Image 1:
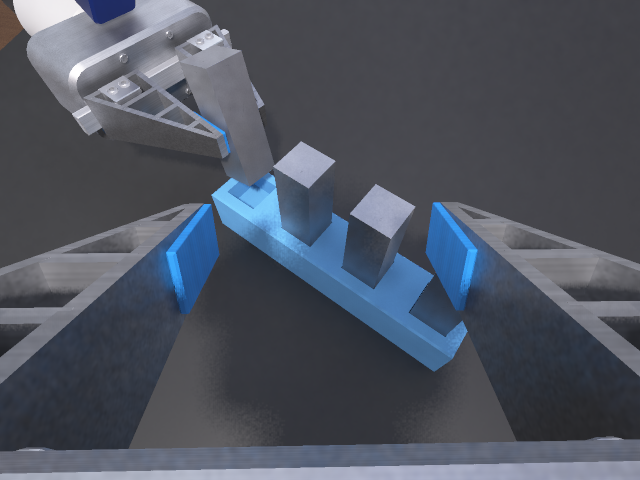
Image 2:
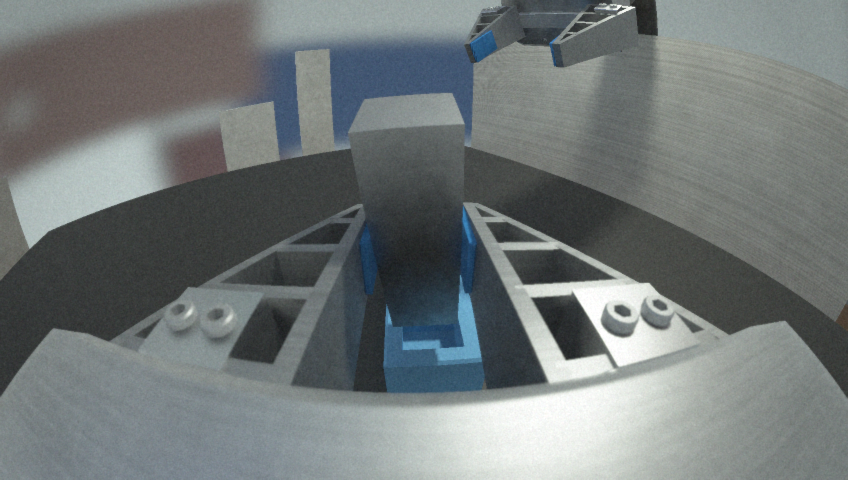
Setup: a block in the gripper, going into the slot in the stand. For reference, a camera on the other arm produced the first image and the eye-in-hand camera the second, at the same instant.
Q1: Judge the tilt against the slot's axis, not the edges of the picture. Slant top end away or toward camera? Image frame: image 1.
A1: toward

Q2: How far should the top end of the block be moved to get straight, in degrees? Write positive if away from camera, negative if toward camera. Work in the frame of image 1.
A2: -14°

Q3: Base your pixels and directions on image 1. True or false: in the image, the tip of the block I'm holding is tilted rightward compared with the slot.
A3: True

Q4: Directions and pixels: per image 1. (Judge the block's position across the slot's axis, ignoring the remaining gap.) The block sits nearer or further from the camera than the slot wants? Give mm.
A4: Further, 2.3 mm.

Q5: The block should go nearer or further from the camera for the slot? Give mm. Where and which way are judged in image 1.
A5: Nearer, 2.3 mm.

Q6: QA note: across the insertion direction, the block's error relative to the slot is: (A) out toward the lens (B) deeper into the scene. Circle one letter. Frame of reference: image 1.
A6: B

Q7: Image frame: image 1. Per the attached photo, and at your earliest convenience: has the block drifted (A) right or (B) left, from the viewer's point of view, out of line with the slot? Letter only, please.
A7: A

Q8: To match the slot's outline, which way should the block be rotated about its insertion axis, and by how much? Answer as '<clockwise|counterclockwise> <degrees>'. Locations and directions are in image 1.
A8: counterclockwise 3
